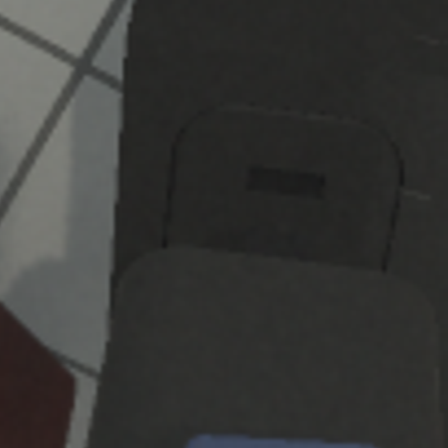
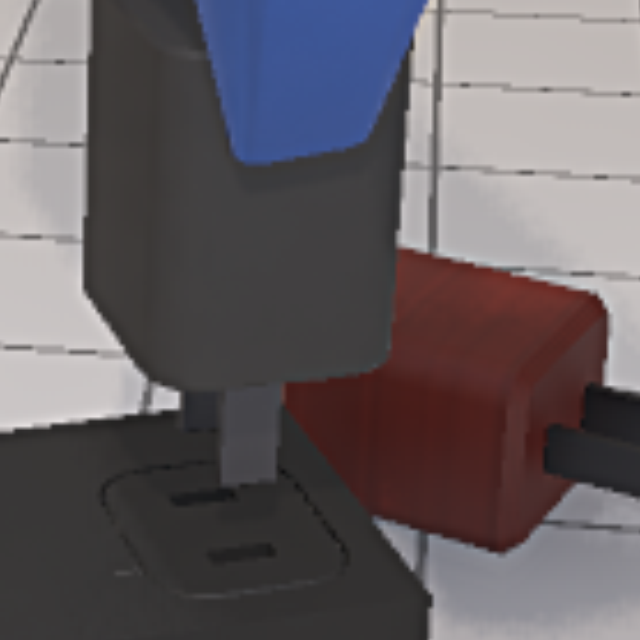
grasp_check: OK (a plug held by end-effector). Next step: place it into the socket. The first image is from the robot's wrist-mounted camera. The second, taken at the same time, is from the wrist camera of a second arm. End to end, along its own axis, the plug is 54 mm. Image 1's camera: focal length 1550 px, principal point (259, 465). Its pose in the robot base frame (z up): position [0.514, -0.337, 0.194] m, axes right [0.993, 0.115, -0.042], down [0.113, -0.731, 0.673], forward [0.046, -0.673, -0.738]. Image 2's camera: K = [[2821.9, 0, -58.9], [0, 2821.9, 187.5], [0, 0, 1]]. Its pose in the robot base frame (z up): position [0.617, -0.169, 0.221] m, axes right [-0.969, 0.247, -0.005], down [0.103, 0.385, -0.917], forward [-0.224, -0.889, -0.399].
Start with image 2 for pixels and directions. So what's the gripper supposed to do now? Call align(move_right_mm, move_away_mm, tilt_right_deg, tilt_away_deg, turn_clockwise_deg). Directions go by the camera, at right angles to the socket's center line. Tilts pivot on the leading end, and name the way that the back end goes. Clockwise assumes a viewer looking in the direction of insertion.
align(-0.1, -0.4, -1, 0, 0)
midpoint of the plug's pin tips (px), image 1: (272, 288)
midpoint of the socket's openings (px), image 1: (277, 236)
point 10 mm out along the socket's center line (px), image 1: (274, 295)
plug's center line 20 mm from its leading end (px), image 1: (261, 423)
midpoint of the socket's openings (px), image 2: (221, 524)
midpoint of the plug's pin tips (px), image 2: (225, 455)
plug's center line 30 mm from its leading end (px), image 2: (238, 206)
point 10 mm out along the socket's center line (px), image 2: (224, 445)
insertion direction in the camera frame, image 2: [0.01, 0.92, 0.40]
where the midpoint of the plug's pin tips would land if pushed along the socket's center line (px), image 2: (222, 523)
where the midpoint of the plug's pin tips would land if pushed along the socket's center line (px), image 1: (275, 238)
